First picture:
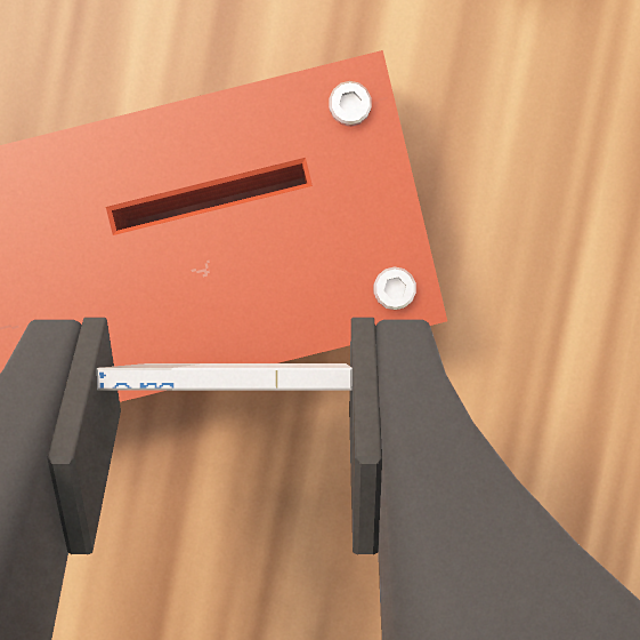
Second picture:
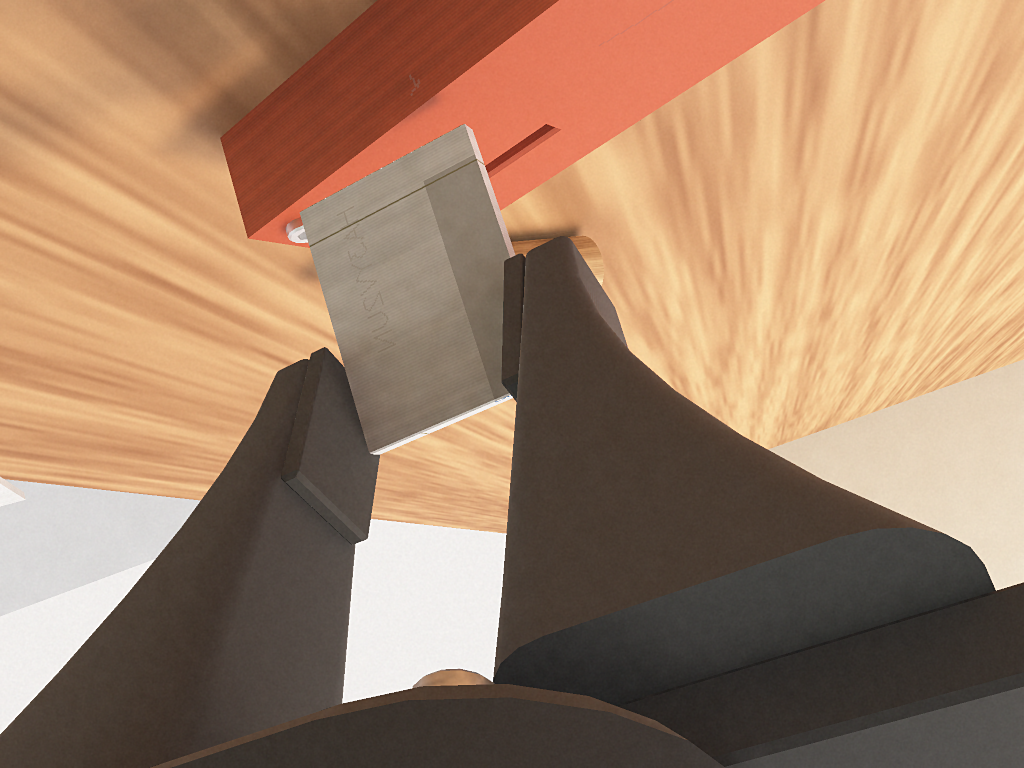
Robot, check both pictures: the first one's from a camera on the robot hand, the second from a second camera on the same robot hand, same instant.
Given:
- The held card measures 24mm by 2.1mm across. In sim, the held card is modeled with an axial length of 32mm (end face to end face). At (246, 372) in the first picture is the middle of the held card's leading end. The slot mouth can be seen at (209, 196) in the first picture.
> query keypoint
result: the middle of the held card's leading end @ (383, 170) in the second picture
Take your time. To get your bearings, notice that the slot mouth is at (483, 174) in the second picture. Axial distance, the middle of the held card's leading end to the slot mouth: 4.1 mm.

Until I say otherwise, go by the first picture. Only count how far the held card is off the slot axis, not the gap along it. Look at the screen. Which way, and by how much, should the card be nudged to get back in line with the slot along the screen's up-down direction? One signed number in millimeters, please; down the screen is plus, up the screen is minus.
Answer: -21.6 mm

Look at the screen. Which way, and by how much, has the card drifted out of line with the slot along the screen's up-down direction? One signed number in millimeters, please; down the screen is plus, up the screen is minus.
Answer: +21.6 mm

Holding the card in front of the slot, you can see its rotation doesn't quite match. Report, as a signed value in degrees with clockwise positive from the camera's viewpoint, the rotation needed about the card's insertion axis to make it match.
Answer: -14 degrees

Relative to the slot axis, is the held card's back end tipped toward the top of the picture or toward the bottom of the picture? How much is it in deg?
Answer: 0°

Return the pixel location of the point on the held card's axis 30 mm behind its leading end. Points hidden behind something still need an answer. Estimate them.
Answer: (226, 378)

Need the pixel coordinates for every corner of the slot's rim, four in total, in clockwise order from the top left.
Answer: (110, 210), (302, 162), (307, 182), (115, 230)

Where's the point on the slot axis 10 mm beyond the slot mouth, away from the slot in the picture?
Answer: (200, 185)

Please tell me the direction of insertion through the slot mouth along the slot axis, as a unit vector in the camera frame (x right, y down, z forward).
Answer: [0.00, -0.05, 1.00]

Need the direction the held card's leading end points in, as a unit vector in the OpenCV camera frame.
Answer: [0.00, -0.05, 1.00]

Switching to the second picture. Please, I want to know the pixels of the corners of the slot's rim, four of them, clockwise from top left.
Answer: (416, 214), (545, 126), (556, 130), (428, 217)

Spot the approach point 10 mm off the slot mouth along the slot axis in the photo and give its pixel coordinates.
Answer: (505, 238)

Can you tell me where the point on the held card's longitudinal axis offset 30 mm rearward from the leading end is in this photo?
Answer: (456, 401)

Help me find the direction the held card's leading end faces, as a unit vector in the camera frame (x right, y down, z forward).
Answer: [-0.31, -0.92, 0.24]

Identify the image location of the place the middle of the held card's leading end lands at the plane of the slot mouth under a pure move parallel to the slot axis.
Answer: (374, 141)

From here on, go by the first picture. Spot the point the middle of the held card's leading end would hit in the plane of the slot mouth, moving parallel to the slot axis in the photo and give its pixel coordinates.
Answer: (248, 371)
